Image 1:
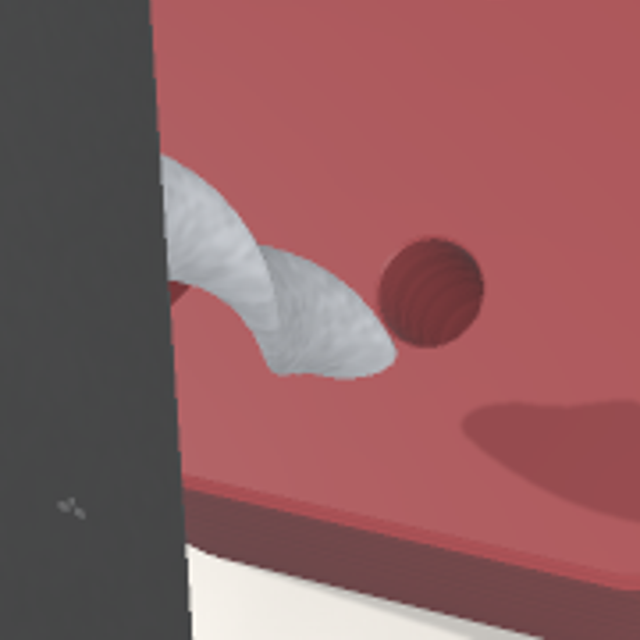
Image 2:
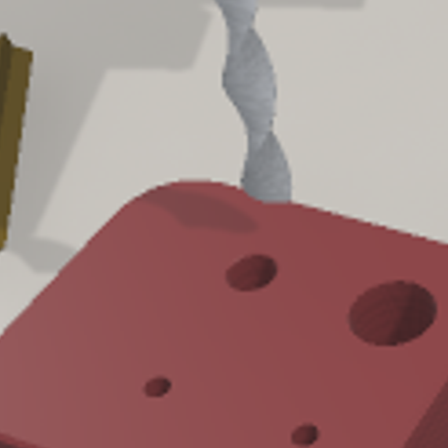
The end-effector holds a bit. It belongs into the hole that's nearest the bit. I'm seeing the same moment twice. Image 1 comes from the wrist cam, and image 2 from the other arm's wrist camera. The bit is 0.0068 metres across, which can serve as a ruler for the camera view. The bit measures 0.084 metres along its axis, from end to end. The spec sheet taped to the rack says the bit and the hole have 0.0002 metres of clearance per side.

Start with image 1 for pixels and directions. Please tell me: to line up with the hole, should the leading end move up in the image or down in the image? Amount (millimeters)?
Up, 6.5 mm
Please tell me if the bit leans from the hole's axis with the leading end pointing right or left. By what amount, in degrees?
Right, 4 degrees
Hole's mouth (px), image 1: (429, 290)
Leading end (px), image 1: (346, 353)
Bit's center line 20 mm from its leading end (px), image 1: (183, 241)
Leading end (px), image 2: (269, 194)
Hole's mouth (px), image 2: (251, 272)
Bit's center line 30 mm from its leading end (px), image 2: (237, 17)
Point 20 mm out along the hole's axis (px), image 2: (218, 164)
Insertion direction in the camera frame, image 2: [0.06, 0.72, 0.70]
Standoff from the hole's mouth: 8.7 mm
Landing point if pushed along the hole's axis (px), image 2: (281, 239)
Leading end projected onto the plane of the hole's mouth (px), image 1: (398, 398)
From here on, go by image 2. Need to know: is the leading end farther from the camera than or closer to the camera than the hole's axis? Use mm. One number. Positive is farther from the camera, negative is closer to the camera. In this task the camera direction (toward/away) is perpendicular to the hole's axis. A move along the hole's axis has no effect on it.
4.9
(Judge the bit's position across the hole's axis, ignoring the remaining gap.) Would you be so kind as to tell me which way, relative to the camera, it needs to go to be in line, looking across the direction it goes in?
Toward the camera
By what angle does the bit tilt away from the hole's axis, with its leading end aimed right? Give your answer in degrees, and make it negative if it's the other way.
-4
